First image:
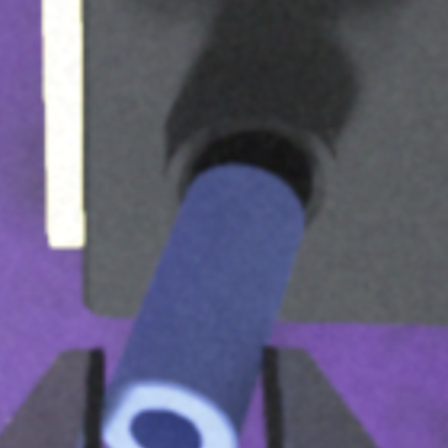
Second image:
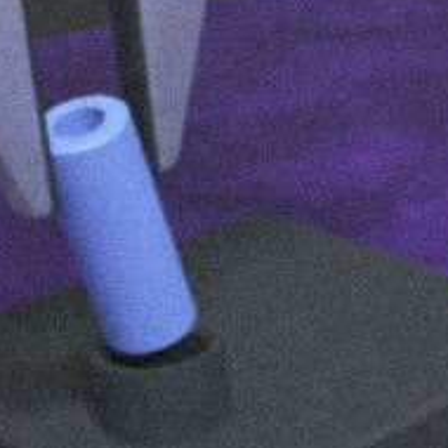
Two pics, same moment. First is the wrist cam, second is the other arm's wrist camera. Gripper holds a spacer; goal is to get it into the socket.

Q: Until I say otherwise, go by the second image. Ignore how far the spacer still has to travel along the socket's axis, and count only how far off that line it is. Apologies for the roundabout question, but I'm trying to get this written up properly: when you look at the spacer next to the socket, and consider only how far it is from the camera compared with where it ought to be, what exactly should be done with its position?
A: Move it farther from the camera
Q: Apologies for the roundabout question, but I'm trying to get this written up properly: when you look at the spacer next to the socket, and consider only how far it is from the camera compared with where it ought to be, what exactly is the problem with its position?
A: It's too close to the camera
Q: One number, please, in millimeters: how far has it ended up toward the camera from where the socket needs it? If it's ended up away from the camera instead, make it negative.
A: +1 mm
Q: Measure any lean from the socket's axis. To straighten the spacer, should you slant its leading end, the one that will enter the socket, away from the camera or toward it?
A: toward
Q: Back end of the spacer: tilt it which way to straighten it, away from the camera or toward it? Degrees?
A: Away from the camera, 12°
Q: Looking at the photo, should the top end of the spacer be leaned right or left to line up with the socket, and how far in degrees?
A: Right, 9°
